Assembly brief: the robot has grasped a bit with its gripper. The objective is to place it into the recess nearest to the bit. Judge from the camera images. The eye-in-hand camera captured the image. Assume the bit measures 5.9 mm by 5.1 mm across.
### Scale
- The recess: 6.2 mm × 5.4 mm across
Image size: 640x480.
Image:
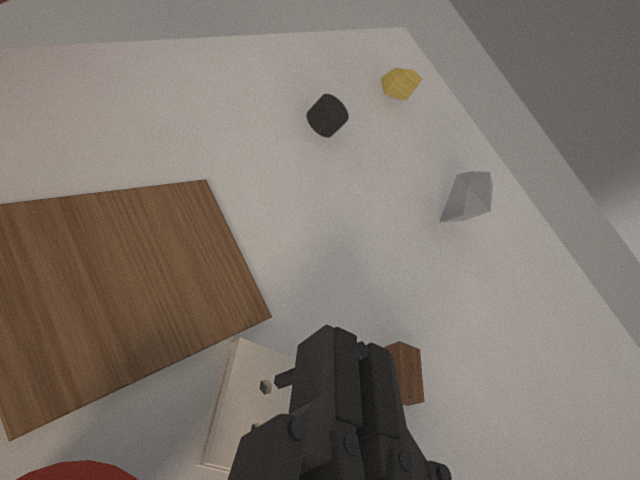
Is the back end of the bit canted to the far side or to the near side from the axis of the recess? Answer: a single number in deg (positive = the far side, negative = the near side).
0
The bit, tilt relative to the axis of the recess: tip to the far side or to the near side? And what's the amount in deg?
0°
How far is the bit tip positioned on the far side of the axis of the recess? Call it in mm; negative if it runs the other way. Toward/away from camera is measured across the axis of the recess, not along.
0
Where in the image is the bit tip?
(279, 381)
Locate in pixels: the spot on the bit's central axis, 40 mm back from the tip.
(349, 354)
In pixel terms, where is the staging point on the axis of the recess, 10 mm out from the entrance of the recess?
(279, 381)
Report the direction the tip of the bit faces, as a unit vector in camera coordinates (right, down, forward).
[-0.62, 0.44, 0.65]
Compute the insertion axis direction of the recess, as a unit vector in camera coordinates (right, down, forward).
[-0.61, 0.44, 0.65]
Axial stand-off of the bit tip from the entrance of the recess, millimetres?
10 mm
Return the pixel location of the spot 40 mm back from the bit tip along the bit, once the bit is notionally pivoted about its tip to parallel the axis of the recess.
(349, 354)
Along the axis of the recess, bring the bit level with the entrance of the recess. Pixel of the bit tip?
(265, 386)
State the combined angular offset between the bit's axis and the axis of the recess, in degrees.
0°
